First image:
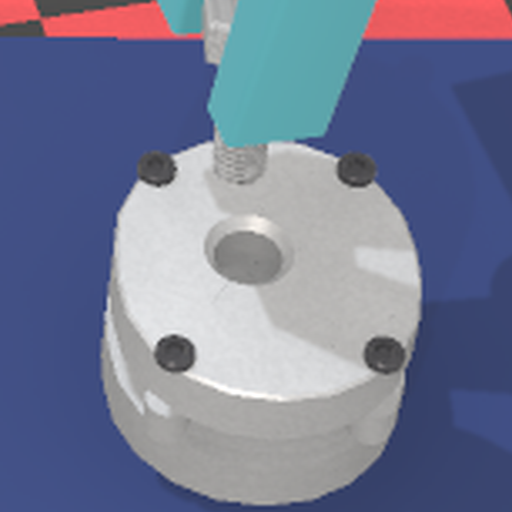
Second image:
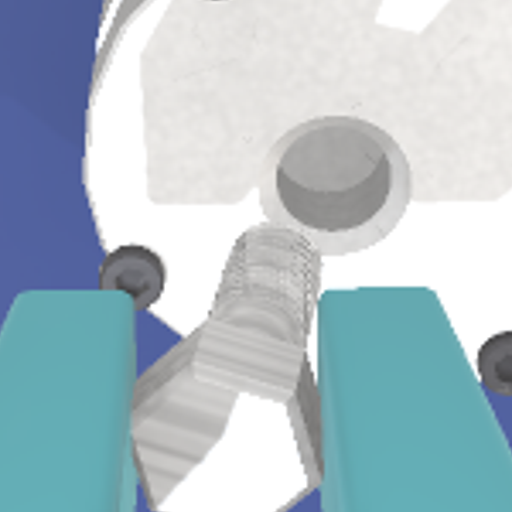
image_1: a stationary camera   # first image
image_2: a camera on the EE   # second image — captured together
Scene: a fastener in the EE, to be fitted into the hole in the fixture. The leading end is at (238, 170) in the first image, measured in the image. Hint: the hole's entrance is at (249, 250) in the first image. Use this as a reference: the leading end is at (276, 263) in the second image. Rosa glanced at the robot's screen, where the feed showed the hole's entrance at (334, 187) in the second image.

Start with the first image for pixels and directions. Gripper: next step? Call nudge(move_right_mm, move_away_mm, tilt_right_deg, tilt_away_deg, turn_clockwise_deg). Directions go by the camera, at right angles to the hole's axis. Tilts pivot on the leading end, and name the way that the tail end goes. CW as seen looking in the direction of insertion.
nudge(2.5, -3.2, 3, -8, 0)
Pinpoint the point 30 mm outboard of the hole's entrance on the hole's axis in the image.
(279, 69)
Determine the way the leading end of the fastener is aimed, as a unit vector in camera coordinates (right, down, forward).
[0.04, 0.79, 0.61]
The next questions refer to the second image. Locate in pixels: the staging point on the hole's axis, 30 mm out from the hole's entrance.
(365, 427)
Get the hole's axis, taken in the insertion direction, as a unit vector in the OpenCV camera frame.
[0.00, -0.40, 0.91]
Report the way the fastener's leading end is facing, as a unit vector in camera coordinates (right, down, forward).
[0.16, -0.39, 0.91]
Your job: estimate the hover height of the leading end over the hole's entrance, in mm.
9.3
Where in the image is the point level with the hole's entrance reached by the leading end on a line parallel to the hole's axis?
(272, 198)
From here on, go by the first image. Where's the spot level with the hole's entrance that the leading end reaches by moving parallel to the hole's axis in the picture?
(229, 224)
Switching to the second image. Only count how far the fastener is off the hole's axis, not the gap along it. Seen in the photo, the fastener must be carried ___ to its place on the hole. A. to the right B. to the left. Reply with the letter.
A
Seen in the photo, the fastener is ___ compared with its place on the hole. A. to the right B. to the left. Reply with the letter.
B
